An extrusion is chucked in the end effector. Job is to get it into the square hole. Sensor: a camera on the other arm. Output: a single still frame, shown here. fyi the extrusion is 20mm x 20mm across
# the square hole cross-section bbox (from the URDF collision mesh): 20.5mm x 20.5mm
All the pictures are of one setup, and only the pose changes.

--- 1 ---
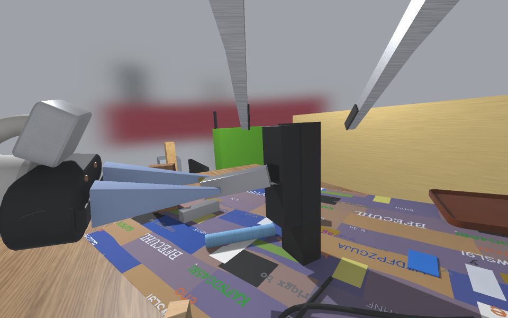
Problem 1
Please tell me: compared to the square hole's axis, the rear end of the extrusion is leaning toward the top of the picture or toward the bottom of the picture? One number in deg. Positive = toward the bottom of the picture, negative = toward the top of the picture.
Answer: 1
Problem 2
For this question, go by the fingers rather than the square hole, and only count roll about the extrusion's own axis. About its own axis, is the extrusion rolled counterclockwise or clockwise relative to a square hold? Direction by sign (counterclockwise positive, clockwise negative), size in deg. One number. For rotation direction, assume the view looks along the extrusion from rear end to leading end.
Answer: 16
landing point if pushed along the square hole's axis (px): (274, 174)

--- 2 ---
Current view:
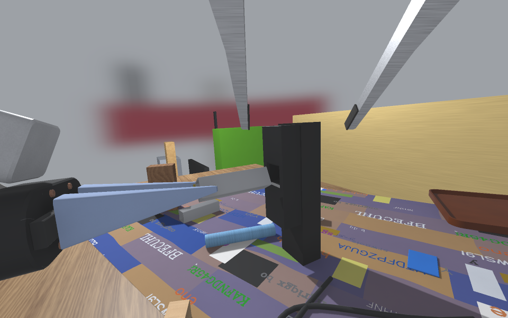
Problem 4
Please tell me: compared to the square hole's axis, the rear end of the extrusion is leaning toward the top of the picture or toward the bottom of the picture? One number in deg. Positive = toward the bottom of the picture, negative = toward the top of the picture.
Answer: 0
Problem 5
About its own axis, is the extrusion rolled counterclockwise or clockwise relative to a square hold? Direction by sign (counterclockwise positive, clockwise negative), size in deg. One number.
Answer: 22
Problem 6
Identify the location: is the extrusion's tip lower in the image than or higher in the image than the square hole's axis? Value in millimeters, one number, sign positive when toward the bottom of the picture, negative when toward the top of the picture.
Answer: 2.0
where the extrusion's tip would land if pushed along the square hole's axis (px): (271, 176)

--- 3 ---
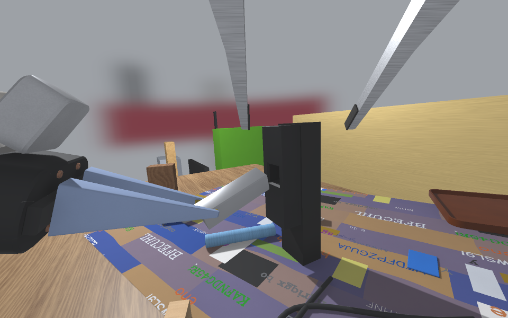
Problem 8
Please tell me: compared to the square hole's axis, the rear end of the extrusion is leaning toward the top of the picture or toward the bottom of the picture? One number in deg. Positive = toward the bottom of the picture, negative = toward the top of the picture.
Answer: 20
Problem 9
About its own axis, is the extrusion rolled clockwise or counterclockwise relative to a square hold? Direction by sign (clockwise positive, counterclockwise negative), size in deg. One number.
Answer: 20
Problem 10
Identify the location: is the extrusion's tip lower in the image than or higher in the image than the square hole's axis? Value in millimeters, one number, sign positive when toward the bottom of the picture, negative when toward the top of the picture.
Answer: 1.9
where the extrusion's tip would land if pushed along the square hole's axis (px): (273, 176)

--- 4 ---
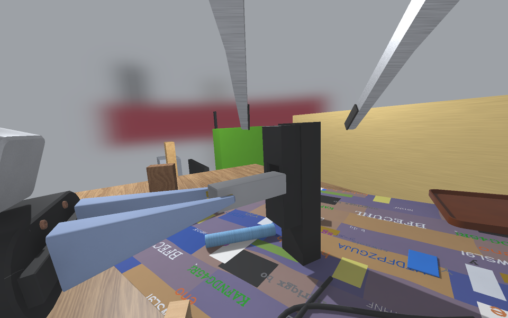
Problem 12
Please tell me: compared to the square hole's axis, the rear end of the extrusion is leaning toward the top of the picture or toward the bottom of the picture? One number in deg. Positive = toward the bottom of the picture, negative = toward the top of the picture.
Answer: 2
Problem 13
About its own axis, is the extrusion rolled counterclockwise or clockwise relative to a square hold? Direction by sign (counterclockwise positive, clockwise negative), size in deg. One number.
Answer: 0
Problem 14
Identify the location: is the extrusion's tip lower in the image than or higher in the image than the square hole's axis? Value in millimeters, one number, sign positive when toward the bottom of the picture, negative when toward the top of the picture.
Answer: 9.0
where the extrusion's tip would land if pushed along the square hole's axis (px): (282, 181)

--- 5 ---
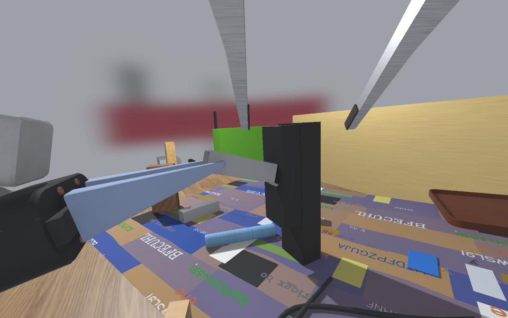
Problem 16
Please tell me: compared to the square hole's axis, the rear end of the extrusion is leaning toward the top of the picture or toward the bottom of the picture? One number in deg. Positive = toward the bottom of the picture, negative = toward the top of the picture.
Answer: -17
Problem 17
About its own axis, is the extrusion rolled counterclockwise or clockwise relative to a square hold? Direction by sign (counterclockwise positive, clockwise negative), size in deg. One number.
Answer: 2
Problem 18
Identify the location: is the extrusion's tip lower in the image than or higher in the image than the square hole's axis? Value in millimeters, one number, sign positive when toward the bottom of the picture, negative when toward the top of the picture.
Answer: -2.2
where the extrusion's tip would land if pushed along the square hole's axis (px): (273, 172)

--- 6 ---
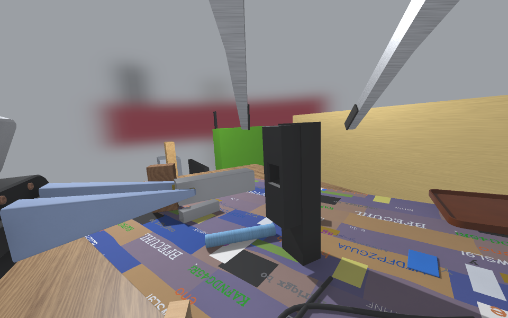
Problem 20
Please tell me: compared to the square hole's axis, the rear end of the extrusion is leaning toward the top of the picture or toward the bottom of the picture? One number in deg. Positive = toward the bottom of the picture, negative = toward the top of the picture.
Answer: 0
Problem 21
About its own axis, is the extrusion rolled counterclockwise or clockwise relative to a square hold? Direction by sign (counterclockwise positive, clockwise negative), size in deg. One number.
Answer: 0
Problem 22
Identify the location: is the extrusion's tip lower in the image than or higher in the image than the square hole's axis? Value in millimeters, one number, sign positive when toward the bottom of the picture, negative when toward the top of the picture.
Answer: 0.0
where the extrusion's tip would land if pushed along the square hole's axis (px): (273, 174)

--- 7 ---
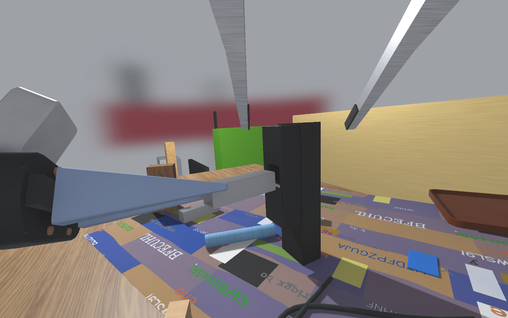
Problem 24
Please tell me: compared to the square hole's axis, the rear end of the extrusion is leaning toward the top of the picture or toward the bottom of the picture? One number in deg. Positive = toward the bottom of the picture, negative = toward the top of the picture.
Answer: 3
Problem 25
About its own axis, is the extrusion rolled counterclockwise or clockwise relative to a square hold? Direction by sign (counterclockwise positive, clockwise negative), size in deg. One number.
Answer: -24
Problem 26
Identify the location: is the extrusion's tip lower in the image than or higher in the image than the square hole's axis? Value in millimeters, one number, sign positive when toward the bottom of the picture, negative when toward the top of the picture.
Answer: 4.7
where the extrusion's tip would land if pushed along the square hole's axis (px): (272, 178)

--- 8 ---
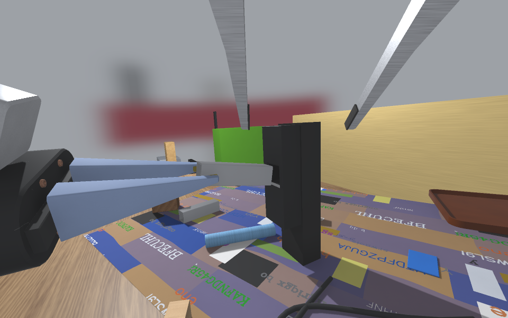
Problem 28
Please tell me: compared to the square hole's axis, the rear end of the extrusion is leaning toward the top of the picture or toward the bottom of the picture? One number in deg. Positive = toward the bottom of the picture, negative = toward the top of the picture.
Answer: -10
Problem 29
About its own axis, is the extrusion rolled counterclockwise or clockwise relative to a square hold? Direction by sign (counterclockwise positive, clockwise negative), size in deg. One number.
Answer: 13
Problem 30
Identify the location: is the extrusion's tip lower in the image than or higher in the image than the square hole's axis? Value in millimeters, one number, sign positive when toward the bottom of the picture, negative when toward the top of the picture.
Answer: -1.2
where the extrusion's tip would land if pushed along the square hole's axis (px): (273, 173)
